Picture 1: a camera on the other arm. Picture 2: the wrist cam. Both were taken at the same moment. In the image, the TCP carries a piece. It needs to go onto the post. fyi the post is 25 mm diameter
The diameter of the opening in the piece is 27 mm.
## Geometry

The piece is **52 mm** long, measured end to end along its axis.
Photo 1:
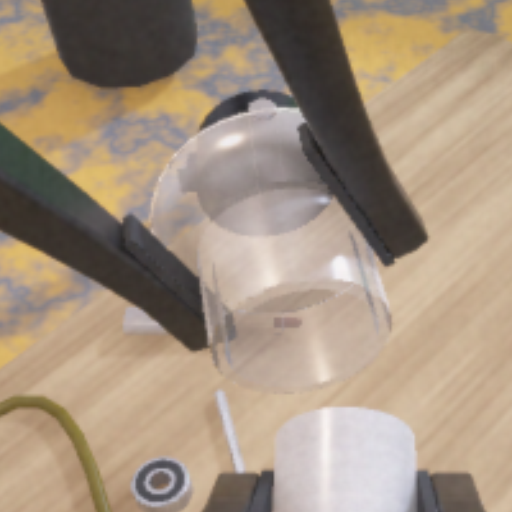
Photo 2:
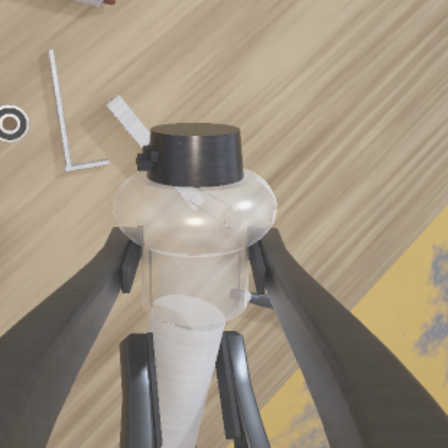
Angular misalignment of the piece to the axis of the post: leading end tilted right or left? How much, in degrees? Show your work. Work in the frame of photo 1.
Leading end at [302, 341]
50 mm back along its center line: [259, 148]
If it were straight, that would be at [310, 135]
The difference has a component of 50.6 px left
At about 4.96 px/mm, that's 50.6 / 4.96 = 10.2 mm
Its rear end leans asin(10.2 / 50) = 12° that way, so its leading end points right
=> 12° right
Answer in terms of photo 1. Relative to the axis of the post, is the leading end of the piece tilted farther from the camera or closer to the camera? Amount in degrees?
3° closer
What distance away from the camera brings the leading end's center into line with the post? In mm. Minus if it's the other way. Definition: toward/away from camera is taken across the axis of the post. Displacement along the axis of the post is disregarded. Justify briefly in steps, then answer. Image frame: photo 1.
Photo 1: leading end at [302, 341], post at [345, 442]
Photo 2: leading end at [194, 300], post at [189, 312]
Let g be the gap along the axis, d the offset away from photo 1's camera, and s the offset to the right in photo 1
s ≈ -7.8 mm
In photo 1 it looks 17.3 mm out along the axis: 0.88 g - 0.47 d - 0.01 s = 17.3
In photo 2 it looks 3.8 mm out along the axis: 0.91 g + 0.36 d + 0.22 s = 3.8
Solving: g = 11.8 mm, d = -14.5 mm
=> 14.5
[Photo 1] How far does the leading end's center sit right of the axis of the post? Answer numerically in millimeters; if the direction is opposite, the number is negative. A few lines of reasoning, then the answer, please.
Leading end at [302, 341], post at [345, 442]
Gap along the axis ≈ 11.8 mm
Pushed straight on, it lands at [300, 400]
Its miss has a component of 45.4 px left
Scale that way ≈ 5.79 px/mm
Offset = 45.4 / 5.79 = 7.8 mm
=> -7.8
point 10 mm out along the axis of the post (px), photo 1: [345, 394]
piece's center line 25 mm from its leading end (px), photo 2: [195, 221]
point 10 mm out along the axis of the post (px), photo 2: [195, 284]
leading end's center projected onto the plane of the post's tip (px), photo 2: [186, 335]
